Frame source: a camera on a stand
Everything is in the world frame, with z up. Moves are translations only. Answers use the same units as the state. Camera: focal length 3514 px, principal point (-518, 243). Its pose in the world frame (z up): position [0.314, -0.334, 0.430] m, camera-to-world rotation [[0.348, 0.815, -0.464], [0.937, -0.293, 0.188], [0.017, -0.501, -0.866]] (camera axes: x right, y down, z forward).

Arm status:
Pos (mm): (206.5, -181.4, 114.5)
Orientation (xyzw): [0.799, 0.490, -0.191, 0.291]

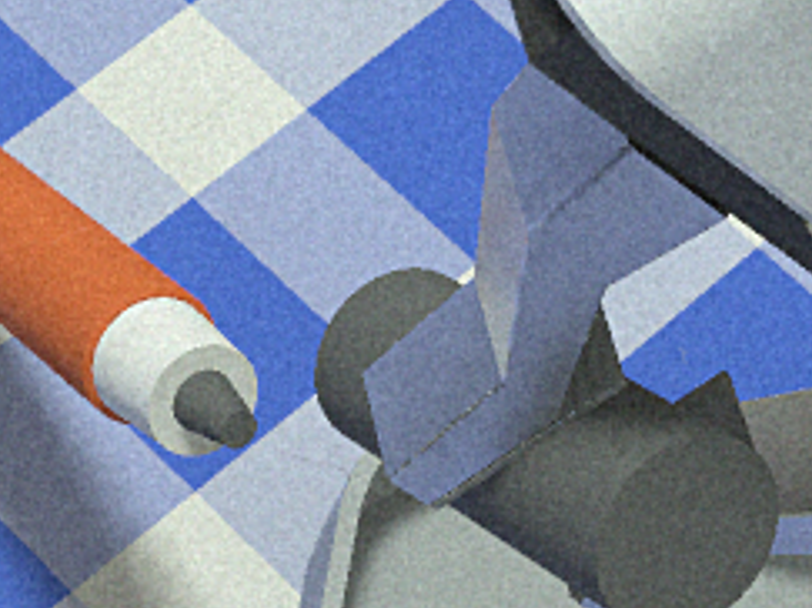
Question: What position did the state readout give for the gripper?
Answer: (206.5, -181.4, 114.5)
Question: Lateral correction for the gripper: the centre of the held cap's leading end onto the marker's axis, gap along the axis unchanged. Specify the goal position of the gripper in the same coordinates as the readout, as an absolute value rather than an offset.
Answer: (212.4, -194.8, 106.7)
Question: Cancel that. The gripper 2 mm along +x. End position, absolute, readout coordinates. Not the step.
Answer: (208.5, -181.4, 114.5)
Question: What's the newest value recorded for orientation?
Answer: [0.799, 0.490, -0.191, 0.291]
